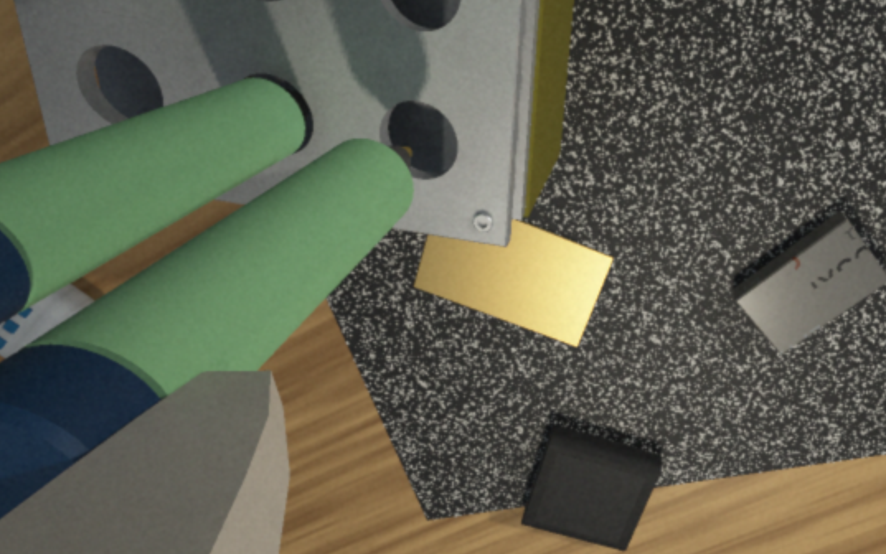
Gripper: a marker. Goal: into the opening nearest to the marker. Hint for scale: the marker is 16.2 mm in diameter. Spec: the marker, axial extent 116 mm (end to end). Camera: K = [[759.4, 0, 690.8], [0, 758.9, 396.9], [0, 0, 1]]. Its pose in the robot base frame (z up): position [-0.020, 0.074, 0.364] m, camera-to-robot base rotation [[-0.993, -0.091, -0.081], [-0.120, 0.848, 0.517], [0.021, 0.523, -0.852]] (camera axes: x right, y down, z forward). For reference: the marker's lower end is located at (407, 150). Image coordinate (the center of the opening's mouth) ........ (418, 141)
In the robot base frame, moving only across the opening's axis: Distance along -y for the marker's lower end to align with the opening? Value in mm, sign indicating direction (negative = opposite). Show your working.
Move right ≈ 1.4 mm, along [-0.99, -0.12, 0.00]
Move down in the image ≈ -1.0 mm, along [-0.12, 0.99, 0.00]
y: 1.4 × -0.12 + -1.0 × 0.99 = -1.2 mm
Answer: 1.2
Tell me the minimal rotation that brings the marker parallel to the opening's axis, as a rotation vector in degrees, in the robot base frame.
[0, 0, 0]
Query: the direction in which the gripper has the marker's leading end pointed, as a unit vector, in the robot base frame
[0.00, 0.00, -1.00]
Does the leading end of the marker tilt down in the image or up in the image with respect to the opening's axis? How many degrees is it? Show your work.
Leading end at (407, 150)
50 mm back along its center line: (314, 228)
If it were straight, that would be at (314, 228)
The difference has a component of 0.6 px down in the image
At about 6.3 px/mm, that's 0.6 / 6.3 = 0.1 mm
Its tail end leans asin(0.1 / 50) = 0° that way
Answer: 0°
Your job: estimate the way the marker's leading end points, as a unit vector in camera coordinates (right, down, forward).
[-0.02, -0.52, 0.85]
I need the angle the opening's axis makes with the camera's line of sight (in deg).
22°
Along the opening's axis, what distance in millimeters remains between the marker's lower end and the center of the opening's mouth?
4.3 mm
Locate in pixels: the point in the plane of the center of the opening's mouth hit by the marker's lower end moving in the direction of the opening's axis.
(413, 145)
